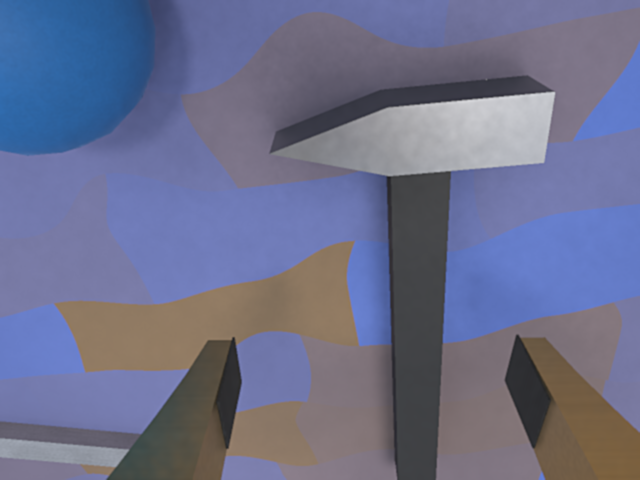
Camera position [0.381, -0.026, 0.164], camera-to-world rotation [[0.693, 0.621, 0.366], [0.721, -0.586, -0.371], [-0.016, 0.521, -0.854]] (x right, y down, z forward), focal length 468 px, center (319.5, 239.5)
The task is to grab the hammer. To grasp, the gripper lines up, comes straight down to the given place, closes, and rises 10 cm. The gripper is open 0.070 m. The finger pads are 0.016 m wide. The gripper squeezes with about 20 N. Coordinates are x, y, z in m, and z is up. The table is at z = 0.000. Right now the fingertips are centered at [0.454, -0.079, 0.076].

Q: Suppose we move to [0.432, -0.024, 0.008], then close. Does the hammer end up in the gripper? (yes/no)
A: no

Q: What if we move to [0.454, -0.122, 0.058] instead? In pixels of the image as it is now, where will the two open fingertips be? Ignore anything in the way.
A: [162, 382] and [375, 381]

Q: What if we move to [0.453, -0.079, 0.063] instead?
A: [243, 322] and [491, 320]
